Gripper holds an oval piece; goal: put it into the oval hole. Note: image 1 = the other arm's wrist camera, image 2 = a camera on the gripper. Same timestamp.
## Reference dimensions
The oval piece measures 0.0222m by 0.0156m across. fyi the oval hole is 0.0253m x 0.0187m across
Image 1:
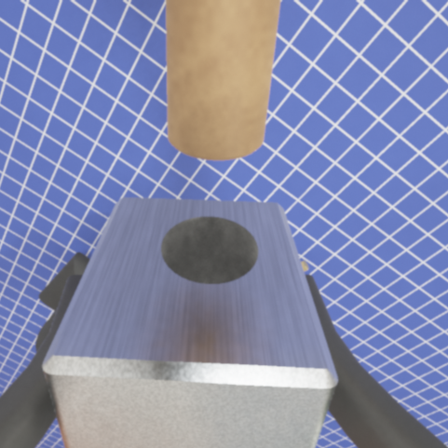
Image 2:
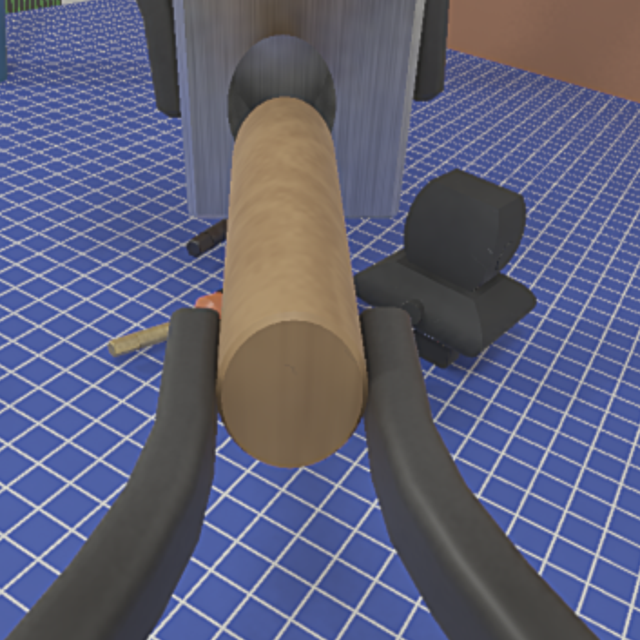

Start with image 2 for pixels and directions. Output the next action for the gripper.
It's lined up and straight, so guide it straight in.
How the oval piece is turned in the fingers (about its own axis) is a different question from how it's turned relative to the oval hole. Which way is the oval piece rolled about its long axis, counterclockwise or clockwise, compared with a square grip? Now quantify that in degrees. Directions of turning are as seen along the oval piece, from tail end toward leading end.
0 deg
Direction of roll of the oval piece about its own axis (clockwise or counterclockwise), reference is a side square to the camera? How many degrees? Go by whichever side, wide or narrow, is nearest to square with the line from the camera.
3 deg clockwise
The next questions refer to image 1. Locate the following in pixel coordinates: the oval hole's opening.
(209, 245)
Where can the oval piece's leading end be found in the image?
(215, 138)
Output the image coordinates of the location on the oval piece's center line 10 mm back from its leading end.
(218, 71)
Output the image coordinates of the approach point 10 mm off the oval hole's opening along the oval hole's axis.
(212, 197)
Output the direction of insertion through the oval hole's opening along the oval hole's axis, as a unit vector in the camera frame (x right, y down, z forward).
[-0.01, 0.81, 0.58]
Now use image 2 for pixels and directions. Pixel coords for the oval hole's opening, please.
(281, 109)
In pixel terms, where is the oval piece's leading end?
(283, 165)
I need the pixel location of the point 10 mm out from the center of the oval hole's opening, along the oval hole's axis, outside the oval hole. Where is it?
(282, 134)
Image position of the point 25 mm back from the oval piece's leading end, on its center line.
(286, 258)
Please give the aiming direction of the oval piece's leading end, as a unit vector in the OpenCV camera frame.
[-0.01, -0.63, 0.77]
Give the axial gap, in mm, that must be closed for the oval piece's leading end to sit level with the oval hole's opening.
20 mm
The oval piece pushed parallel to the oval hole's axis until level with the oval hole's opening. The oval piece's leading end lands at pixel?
(281, 109)
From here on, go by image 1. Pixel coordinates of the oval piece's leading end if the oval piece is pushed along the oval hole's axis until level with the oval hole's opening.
(209, 245)
